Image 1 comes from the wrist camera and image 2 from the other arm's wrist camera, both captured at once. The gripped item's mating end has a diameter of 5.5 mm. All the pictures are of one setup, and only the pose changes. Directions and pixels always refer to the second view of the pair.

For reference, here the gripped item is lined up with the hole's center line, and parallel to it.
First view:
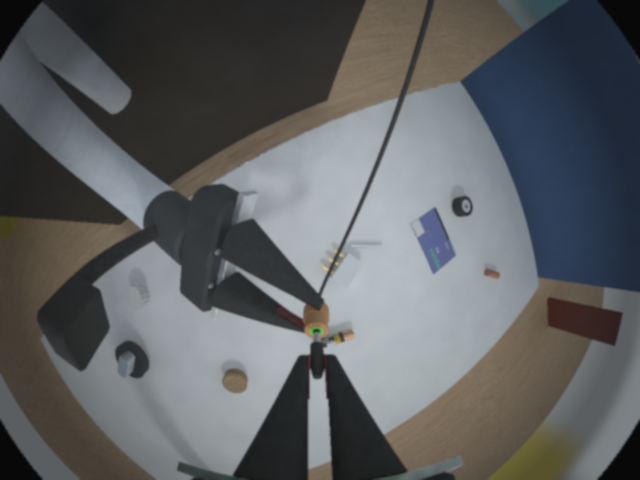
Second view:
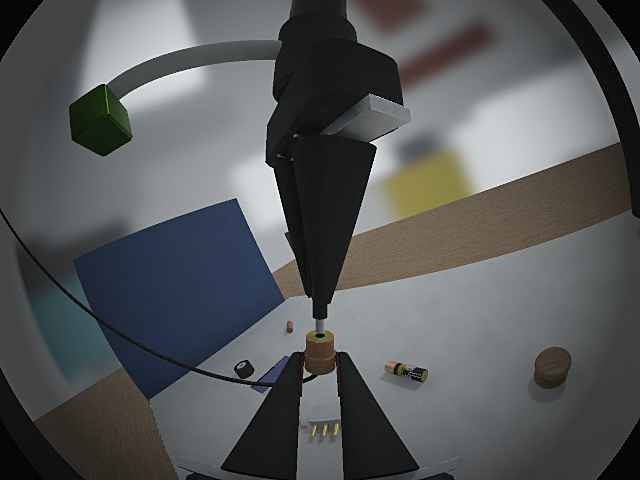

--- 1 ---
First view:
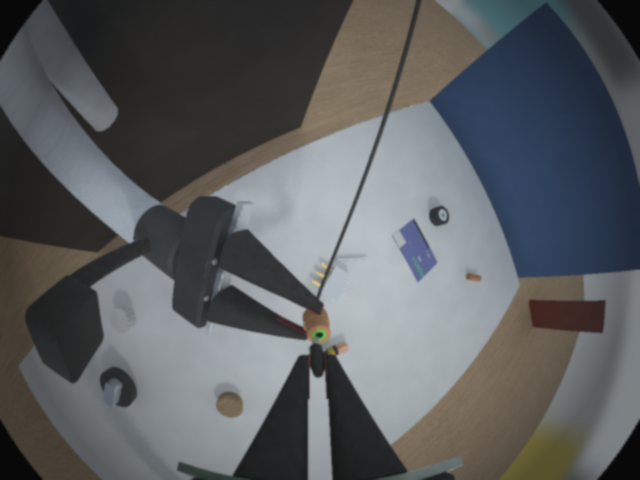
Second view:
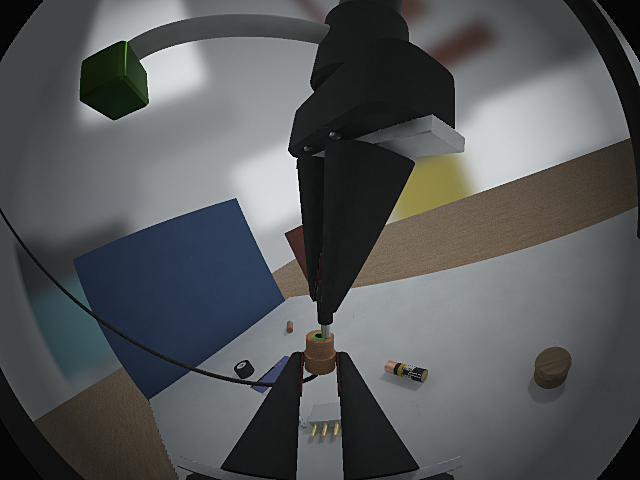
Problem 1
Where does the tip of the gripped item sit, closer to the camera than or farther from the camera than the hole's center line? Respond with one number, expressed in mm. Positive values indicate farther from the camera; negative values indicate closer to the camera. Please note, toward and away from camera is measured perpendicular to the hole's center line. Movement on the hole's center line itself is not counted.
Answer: -1.8
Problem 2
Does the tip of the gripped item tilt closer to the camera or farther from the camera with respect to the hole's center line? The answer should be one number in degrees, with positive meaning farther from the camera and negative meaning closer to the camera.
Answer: 6
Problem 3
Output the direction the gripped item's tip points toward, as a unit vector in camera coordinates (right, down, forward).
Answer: [0.04, 0.98, 0.18]

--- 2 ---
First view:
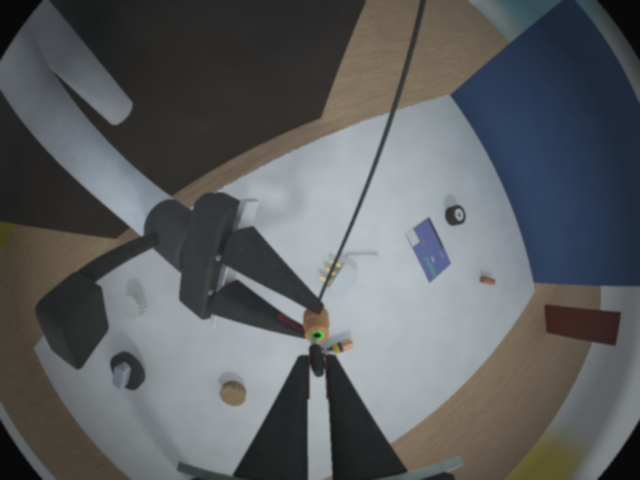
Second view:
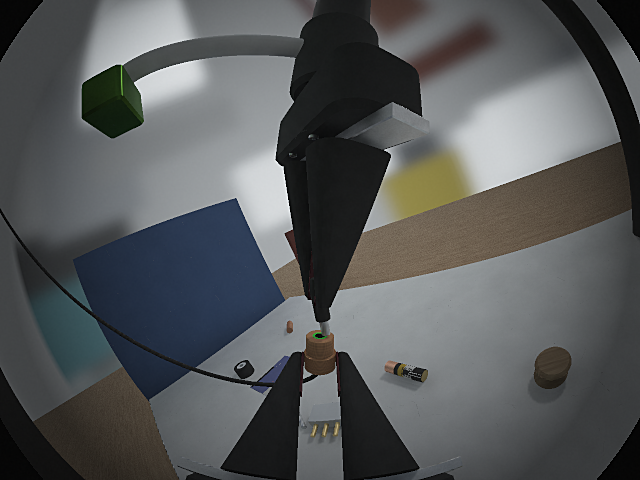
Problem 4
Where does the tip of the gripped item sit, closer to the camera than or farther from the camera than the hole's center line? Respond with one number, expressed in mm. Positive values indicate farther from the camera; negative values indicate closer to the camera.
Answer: -1.2
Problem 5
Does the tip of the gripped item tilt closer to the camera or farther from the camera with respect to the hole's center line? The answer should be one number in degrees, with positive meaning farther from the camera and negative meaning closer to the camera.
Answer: 1
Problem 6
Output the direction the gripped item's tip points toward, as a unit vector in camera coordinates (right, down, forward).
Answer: [0.18, 0.98, 0.08]
